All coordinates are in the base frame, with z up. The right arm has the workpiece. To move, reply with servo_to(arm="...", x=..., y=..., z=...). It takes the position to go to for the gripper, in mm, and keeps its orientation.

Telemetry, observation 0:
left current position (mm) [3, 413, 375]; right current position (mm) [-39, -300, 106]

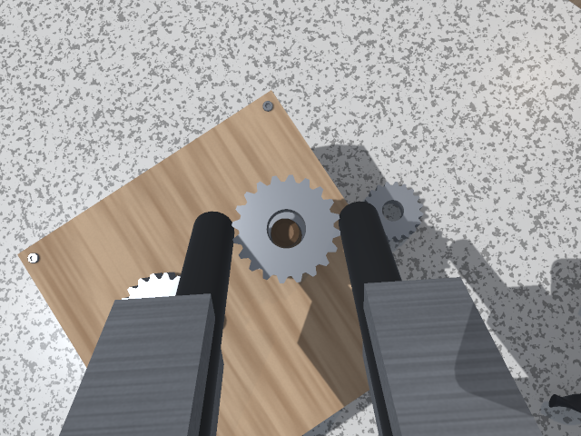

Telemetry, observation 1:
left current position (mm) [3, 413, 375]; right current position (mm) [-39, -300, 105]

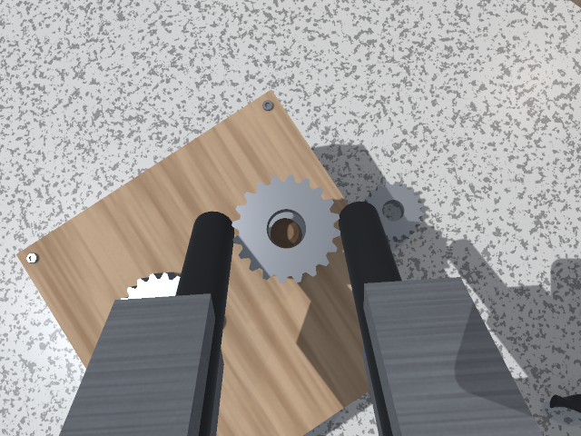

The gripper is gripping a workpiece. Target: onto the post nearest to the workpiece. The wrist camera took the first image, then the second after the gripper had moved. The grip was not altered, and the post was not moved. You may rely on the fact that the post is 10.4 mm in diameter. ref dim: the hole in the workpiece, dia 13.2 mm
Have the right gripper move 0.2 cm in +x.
servo_to(arm="right", x=-37, y=-300, z=105)

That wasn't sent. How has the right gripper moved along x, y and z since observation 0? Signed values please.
[0, 0, -1]
